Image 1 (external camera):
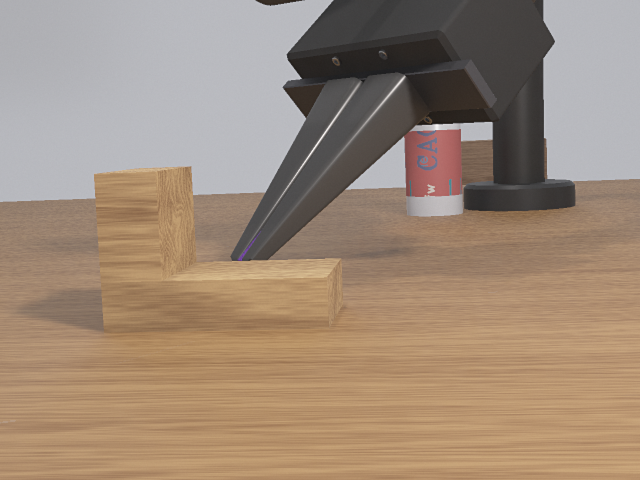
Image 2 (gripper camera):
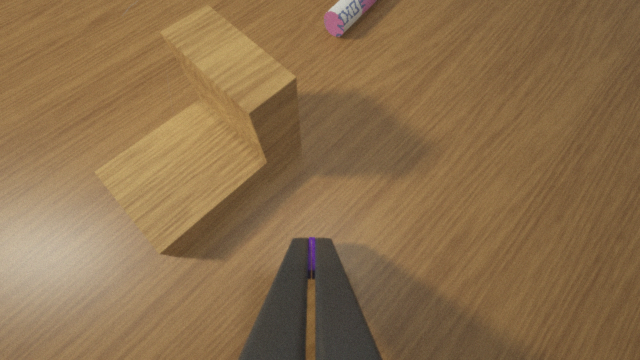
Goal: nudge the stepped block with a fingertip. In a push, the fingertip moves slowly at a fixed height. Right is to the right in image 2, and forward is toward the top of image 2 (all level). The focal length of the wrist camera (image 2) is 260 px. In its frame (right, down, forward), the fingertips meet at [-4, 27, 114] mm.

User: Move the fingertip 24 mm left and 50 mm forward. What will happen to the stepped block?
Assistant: It slides, and turns counterclockwise by about 15° (seen from above).

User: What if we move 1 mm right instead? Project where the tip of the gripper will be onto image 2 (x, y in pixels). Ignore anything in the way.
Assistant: [313, 241]

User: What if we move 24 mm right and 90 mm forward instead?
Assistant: [356, 80]
